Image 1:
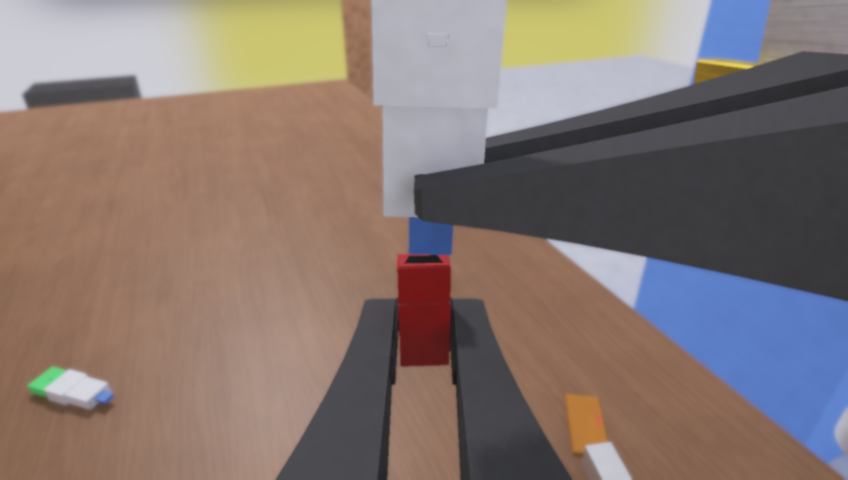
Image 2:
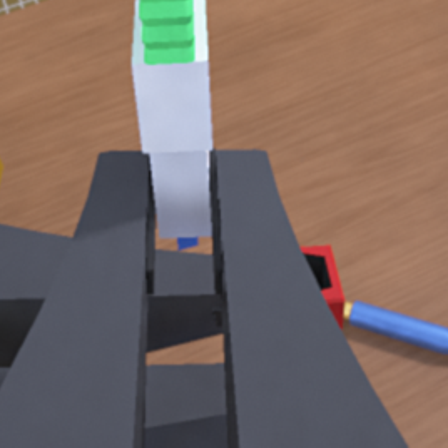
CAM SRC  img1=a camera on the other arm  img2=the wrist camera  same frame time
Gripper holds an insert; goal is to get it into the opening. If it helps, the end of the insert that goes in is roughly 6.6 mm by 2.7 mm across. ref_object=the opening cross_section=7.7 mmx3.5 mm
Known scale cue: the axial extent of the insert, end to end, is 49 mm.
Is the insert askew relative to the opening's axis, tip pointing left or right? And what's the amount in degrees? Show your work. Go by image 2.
Tip at [188, 231]
30 mm back along its center line: [173, 57]
If it were straight, that would be at [180, 52]
The difference has a component of 5.9 px left
At about 8.65 px/mm, that's 5.9 / 8.65 = 0.7 mm
Its rear end leans asin(0.7 / 30) = 1° that way, so its tip points right
=> Right, 1 degree

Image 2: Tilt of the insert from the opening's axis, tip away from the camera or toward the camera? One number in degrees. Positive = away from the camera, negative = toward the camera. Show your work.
Tip at [188, 231]
30 mm back along its center line: [173, 57]
If it were straight, that would be at [180, 52]
The difference has a component of 5.2 px toward the camera
At about 5.16 px/mm, that's 5.2 / 5.16 = 1.0 mm
Its rear end leans asin(1.0 / 30) = 2° that way, so its tip points away from the camera
=> 2

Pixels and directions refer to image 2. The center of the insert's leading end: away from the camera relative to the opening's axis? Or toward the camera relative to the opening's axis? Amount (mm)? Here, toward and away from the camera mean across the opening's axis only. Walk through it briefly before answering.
Image 2: tip at [188, 231], opening at [316, 272]
Image 1: tip at [430, 250], opening at [423, 259]
Let g be the gap along the axis, d the offset away from image 2's camera, and s the offset to the right in image 2
s ≈ -18.0 mm
In image 2 it looks 3.0 mm out along the axis: 0.65 g + 0.76 d + 0.08 s = 3.0
In image 1 it looks 1.3 mm out along the axis: 0.9 g + 0.05 d + 0.44 s = 1.3
Solving: g = 10.4 mm, d = -3.1 mm
=> Toward, 3.1 mm

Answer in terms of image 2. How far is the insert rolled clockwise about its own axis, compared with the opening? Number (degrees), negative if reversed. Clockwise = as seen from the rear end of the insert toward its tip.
3
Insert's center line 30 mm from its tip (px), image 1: [436, 45]
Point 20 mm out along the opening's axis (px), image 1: [422, 160]
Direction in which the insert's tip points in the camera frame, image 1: [-0.02, 0.90, 0.43]
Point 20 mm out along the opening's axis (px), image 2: [325, 170]
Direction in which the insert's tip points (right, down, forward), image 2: [0.07, 0.80, 0.60]
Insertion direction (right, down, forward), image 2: [0.04, 0.82, 0.58]
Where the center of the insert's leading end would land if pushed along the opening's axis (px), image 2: [190, 282]
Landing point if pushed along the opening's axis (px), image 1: [430, 308]
